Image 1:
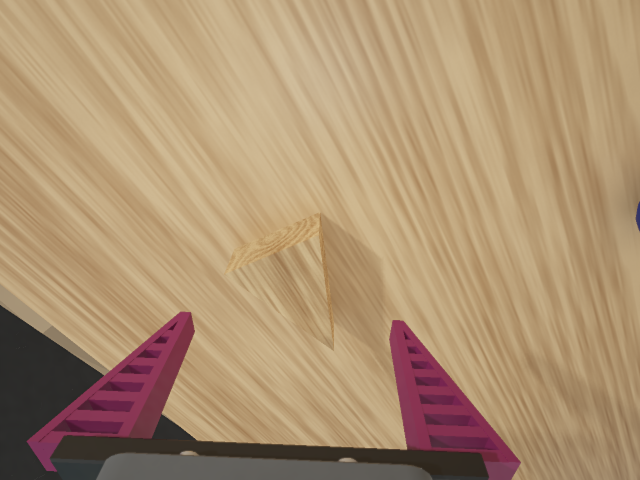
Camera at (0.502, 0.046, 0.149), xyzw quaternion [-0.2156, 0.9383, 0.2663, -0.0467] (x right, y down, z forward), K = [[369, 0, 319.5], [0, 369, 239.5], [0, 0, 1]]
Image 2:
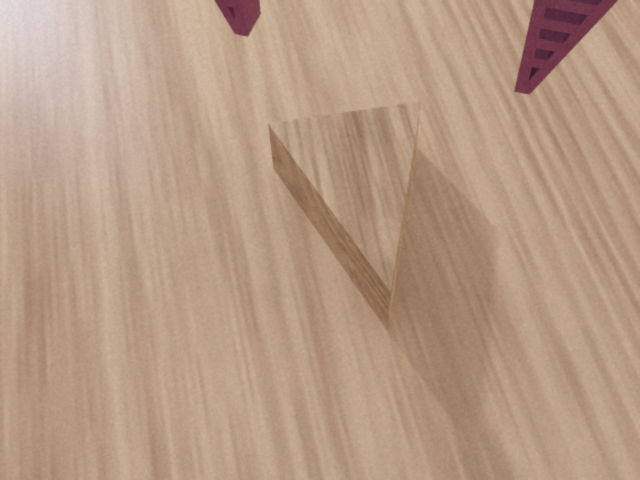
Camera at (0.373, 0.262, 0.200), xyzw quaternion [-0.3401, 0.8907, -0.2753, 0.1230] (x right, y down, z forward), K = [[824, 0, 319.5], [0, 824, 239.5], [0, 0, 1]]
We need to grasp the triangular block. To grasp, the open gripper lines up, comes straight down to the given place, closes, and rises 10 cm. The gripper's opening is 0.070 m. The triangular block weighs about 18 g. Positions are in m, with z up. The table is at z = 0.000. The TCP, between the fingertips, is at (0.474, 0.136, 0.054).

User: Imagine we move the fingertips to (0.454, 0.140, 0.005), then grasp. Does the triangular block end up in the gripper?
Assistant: No.
